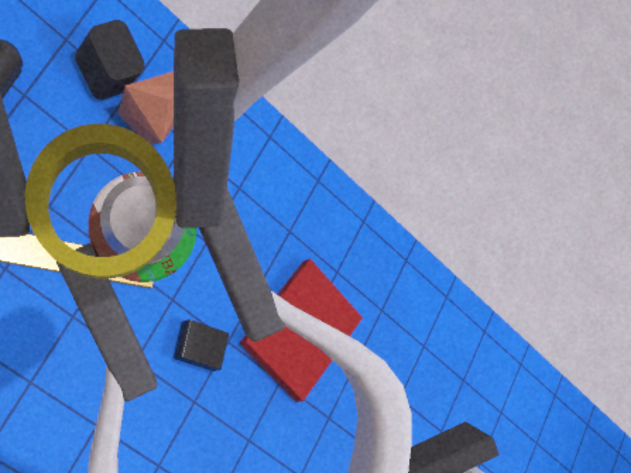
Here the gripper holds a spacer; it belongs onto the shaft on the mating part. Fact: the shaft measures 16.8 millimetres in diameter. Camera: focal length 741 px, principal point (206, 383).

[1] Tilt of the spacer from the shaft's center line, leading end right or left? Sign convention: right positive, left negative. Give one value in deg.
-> -1
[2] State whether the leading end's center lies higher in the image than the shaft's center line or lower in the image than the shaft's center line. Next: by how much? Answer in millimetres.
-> higher, 2 mm
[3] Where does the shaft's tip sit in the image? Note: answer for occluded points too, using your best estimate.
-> (143, 218)
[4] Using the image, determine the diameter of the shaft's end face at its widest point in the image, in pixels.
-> 67 px
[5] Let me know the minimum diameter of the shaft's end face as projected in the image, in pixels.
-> 65 px
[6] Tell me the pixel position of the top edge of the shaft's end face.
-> (142, 185)
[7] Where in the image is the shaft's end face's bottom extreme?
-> (143, 252)
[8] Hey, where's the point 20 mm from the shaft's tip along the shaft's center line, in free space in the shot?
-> (143, 209)
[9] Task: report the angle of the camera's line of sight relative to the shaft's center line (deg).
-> 5°
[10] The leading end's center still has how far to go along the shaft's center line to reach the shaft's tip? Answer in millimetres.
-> Can't tell exactly when looking along the axis: probably 0 to 10 mm. A side view would help.
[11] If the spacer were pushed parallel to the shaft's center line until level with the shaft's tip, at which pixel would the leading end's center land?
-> (103, 208)
